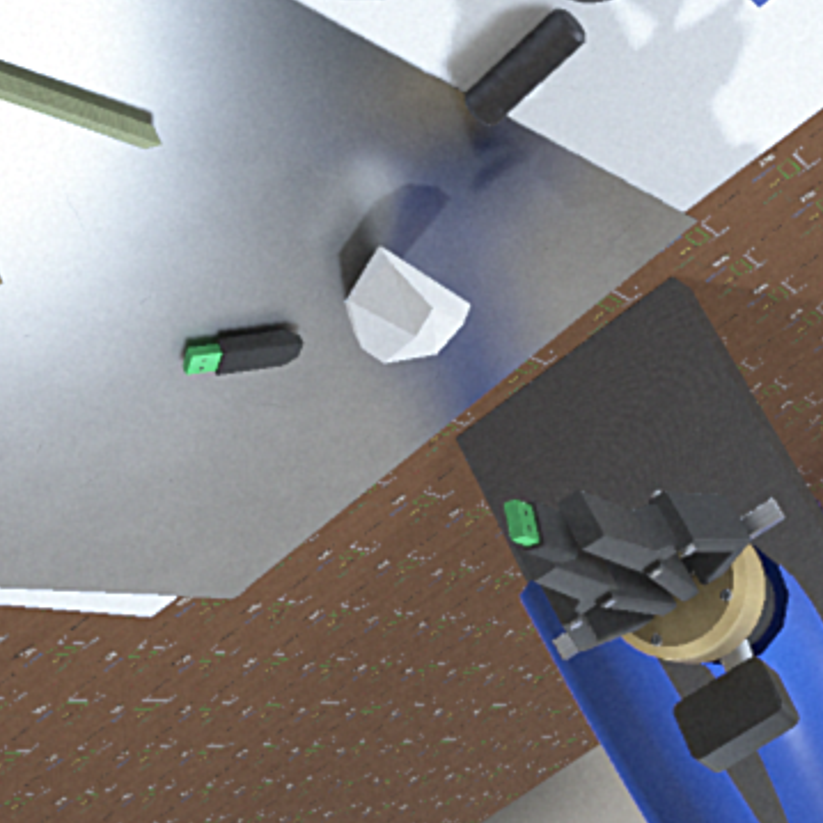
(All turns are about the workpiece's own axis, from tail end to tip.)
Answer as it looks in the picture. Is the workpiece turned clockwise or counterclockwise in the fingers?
Clockwise
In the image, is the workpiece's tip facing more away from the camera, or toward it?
Toward
